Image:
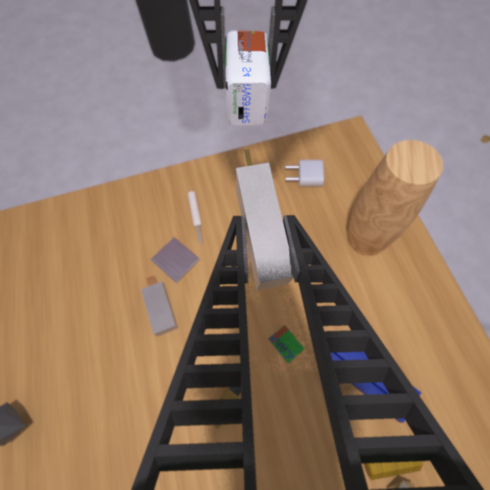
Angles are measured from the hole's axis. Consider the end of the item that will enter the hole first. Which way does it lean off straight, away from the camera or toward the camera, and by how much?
Toward the camera, 7°
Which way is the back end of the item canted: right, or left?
It's canted right.
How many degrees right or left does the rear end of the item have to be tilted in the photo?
9° left.
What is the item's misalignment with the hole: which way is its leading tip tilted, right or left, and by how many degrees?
Left, 9 degrees
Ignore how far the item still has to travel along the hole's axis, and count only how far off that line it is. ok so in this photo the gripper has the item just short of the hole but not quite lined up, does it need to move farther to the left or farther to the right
farther to the left
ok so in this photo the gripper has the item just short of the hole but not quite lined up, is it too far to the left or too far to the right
too far to the right
